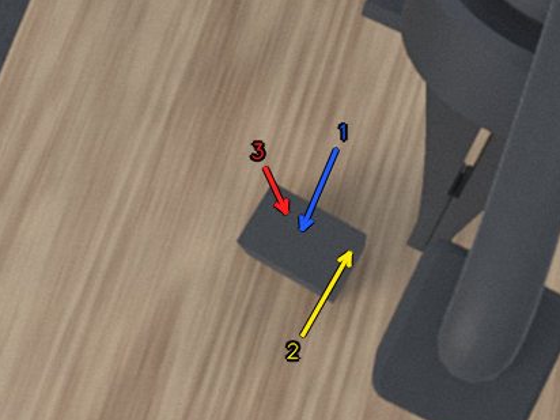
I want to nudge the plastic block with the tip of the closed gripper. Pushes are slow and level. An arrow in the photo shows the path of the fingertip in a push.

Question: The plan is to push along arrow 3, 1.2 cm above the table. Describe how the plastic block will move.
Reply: It slides along with almost no turn.
